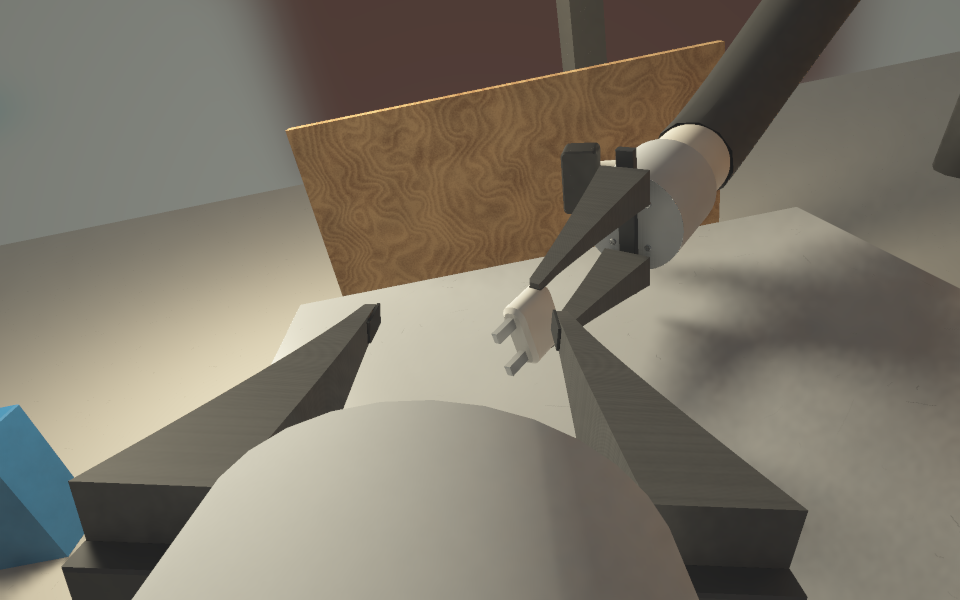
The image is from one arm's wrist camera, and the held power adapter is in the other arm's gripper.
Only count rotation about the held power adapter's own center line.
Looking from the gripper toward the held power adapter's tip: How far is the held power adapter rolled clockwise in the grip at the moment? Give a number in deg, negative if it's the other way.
11
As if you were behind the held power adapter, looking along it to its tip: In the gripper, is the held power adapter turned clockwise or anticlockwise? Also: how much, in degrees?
clockwise, 11°
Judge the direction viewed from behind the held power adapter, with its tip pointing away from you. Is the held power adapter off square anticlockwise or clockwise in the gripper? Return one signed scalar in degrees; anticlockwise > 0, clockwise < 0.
-11
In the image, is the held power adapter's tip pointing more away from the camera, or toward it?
toward
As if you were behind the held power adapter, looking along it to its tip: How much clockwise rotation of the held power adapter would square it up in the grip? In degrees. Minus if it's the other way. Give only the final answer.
-11
